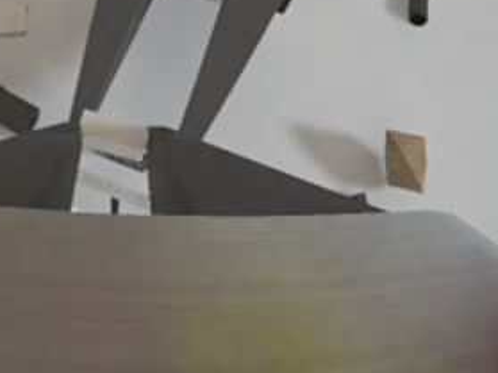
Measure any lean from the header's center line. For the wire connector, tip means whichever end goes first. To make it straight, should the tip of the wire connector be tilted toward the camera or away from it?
The tip should be tilted 5.6° toward the camera.

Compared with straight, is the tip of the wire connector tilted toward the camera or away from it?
The tip is tilted 5.6° away from the camera.

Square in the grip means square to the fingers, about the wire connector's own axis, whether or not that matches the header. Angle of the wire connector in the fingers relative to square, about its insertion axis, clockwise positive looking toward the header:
+15.0°

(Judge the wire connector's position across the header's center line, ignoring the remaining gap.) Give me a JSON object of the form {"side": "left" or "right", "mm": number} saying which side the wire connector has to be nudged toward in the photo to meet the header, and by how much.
{"side": "right", "mm": 2}

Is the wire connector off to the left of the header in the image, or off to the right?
It's off to the left.

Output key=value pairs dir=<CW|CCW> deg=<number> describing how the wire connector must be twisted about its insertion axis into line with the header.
dir=CW deg=4.3

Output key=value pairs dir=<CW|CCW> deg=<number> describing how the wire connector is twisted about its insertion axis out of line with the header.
dir=CCW deg=4.3

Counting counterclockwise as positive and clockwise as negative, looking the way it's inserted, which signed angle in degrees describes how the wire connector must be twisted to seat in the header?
-4.3°

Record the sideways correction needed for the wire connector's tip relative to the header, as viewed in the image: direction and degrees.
Left, 3.6°

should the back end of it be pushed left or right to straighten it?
right

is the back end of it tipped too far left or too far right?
left
